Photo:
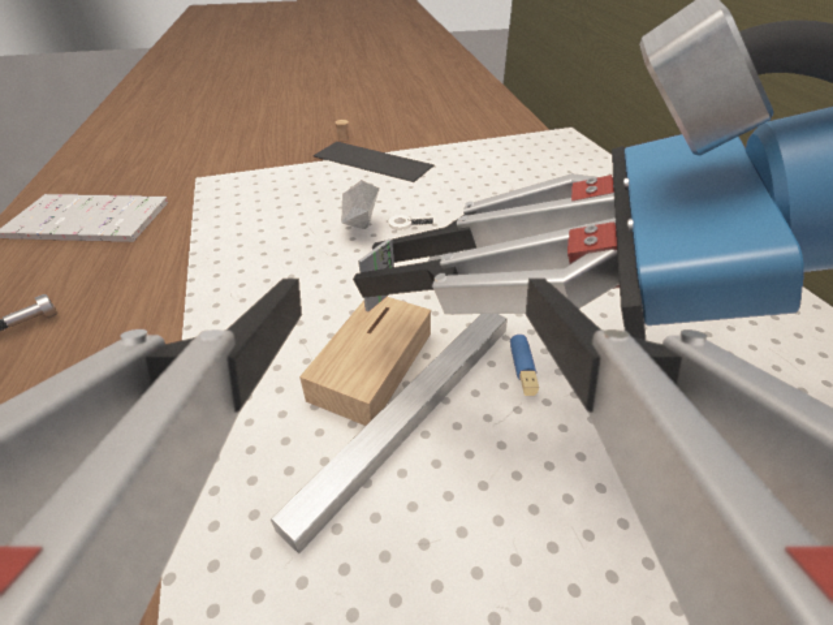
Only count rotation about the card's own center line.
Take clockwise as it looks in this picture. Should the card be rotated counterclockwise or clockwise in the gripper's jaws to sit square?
Counterclockwise
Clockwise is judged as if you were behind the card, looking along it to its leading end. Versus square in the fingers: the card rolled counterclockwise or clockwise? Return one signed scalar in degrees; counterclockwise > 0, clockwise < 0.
-20
